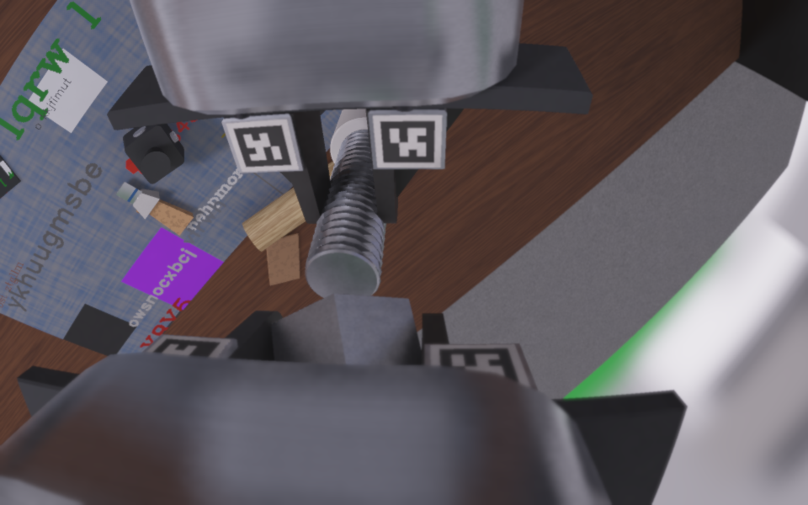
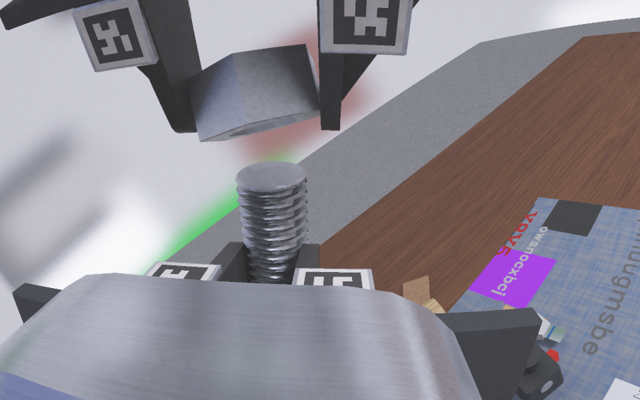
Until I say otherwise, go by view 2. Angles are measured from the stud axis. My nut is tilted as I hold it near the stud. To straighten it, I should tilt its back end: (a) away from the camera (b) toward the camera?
b

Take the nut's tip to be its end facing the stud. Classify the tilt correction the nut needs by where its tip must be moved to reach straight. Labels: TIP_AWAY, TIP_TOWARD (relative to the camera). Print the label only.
TIP_AWAY

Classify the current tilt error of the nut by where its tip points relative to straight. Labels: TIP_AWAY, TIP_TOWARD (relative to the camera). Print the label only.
TIP_TOWARD

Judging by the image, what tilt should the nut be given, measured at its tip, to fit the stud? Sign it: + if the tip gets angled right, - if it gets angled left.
-10°

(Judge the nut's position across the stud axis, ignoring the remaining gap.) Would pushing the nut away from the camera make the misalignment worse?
Yes
